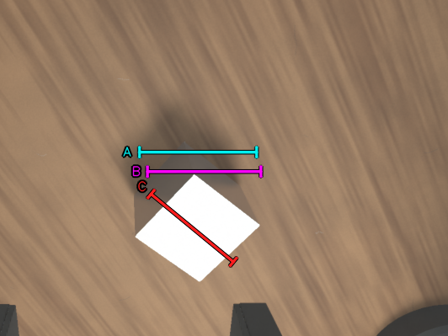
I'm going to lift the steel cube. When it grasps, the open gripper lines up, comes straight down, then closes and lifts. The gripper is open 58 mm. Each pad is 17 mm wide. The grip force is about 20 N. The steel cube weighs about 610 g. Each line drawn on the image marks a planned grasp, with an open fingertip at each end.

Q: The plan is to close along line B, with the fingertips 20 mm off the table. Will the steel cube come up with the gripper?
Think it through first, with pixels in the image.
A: Open fingertips: (147, 171) and (260, 171)
Way in: clear.
The fingers overlap it by 22 mm from their tips.
They meet a corner or a slope.
That's too steep for friction to hold.
Answer: No
